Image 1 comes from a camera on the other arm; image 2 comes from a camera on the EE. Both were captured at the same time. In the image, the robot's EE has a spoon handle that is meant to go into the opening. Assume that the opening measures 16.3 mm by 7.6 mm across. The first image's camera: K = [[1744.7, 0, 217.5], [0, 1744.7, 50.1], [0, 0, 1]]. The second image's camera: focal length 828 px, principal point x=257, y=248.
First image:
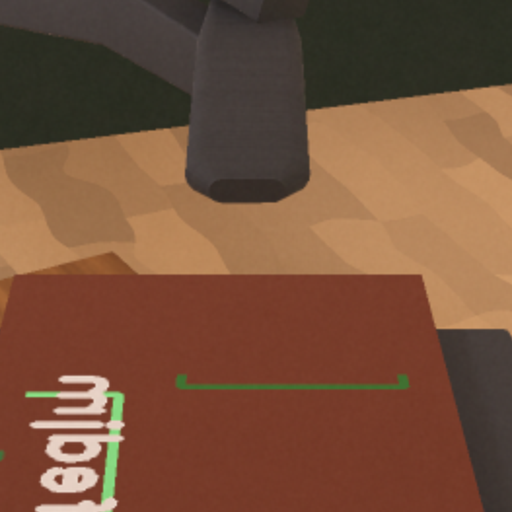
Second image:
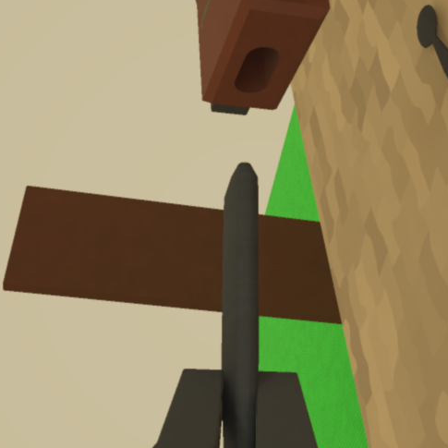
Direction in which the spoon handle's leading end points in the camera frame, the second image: [0.00, -0.90, 0.43]

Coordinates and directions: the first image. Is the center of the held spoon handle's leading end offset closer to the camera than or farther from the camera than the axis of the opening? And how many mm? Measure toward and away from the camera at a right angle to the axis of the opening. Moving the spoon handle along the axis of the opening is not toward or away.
Closer, 5.2 mm

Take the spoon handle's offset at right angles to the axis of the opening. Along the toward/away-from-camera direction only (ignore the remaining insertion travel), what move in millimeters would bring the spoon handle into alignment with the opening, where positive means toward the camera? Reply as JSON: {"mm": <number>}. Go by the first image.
{"mm": -5.2}
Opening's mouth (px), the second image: x=256, y=70
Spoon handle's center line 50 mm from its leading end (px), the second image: x=239, y=413
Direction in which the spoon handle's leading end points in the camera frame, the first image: [-0.02, 0.37, -0.93]
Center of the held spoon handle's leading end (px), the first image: x=247, y=191
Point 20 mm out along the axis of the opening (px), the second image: x=263, y=148
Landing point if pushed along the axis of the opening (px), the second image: x=233, y=69
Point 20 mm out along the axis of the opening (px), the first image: x=242, y=261

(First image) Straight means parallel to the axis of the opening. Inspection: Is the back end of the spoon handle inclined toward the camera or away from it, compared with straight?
The back end is inclined 4° toward the camera.

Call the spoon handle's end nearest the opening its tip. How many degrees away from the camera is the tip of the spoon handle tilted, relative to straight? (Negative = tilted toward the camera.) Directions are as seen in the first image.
4°
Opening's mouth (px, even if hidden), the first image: x=245, y=354
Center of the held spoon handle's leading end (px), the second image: x=240, y=171

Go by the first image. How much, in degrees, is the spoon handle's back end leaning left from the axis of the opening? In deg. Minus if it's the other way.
-1
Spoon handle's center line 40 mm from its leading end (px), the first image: x=249, y=49
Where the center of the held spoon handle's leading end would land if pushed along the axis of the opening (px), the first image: x=251, y=301

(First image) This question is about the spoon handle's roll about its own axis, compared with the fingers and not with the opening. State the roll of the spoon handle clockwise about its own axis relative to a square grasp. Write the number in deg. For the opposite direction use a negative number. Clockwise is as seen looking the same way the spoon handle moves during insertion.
16

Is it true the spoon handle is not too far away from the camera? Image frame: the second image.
Yes

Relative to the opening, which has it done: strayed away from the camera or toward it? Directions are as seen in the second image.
toward
